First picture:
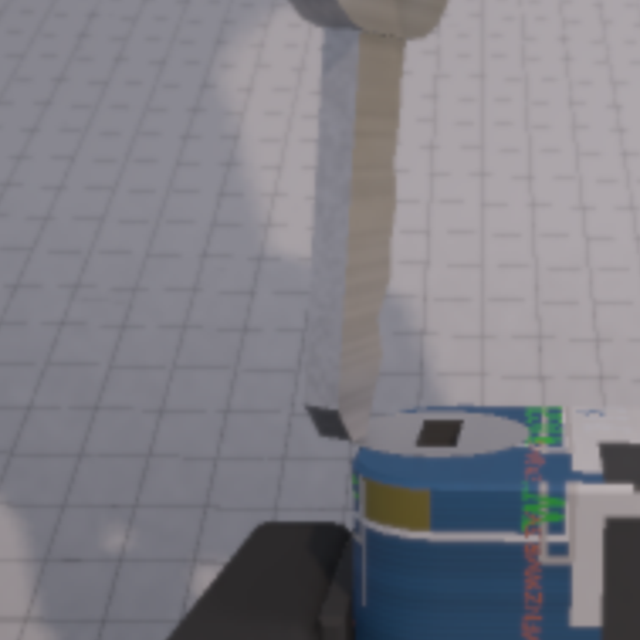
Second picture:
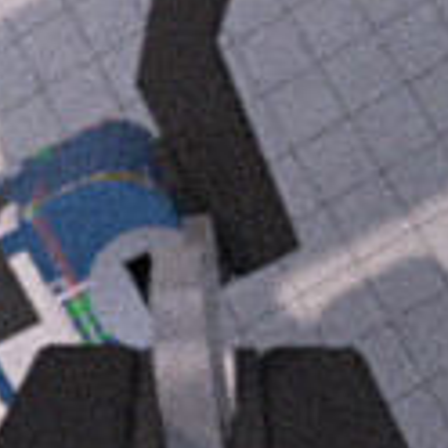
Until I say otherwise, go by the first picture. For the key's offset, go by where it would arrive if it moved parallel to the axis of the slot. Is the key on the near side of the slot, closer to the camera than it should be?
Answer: Yes
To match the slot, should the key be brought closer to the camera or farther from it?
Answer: Farther
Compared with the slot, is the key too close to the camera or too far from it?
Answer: Too close
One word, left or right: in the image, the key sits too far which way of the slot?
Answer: left
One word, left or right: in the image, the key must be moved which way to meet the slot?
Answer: right
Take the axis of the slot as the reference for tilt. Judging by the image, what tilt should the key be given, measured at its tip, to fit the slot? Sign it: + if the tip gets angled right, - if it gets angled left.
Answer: 4°
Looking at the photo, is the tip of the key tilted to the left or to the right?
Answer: To the left.
